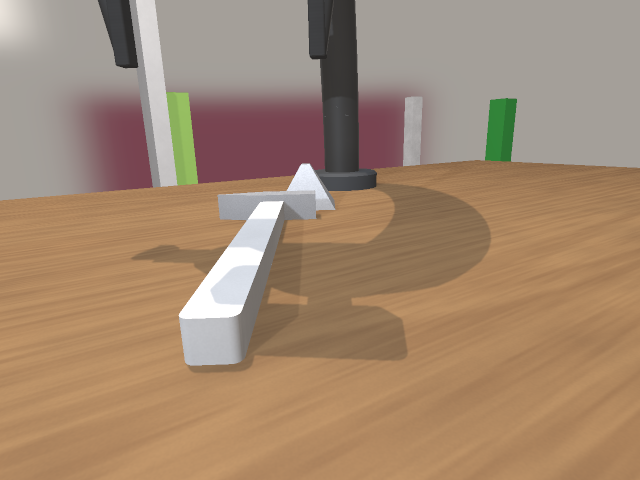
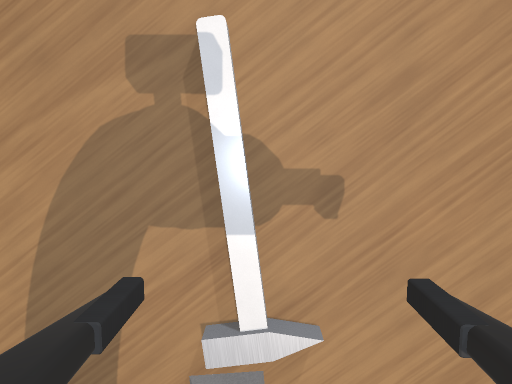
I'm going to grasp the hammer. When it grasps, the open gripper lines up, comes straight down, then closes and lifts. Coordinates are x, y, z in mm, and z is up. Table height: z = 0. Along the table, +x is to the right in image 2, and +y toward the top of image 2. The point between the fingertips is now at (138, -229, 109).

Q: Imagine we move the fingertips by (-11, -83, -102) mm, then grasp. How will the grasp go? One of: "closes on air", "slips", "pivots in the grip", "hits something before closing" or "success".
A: slips

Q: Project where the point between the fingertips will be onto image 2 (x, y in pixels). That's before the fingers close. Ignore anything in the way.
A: (253, 348)
